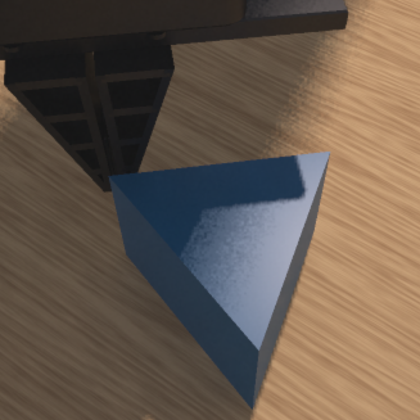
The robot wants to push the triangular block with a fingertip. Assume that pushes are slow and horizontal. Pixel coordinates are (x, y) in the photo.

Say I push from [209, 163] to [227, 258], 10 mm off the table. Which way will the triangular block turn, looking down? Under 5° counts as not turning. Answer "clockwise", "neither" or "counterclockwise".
neither
